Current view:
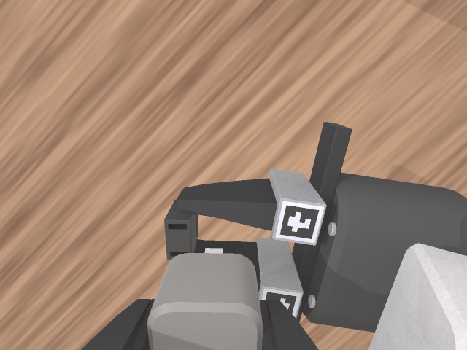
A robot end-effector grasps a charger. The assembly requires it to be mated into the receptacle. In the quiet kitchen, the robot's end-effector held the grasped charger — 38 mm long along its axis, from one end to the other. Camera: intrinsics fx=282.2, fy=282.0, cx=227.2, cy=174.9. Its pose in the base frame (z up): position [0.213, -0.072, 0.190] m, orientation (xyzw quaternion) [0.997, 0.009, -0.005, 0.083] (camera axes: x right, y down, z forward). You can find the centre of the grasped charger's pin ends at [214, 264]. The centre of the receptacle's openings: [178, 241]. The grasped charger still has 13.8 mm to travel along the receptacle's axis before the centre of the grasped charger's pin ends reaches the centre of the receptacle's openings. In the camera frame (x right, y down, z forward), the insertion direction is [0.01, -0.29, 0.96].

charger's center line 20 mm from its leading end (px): [210, 304]
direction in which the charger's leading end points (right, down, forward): [0.01, -0.29, 0.96]
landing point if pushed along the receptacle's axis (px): [216, 244]
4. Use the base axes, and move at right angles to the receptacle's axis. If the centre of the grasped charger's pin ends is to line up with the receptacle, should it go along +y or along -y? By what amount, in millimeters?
1.3 mm +y
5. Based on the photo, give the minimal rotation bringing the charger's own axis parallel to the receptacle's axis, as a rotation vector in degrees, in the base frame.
[0, 0, 0]
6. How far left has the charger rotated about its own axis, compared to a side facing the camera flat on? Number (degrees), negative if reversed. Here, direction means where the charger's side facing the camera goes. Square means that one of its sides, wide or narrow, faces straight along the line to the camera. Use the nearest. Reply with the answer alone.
5
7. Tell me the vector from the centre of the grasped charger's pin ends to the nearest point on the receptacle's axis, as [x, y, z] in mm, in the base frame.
[-15.7, 1.3, 0.2]
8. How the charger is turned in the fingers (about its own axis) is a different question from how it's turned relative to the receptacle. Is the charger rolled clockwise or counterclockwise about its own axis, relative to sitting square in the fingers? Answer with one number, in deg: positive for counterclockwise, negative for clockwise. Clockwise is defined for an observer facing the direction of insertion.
0
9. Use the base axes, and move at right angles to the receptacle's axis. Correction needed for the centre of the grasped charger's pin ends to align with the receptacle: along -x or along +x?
-x
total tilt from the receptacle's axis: 0°
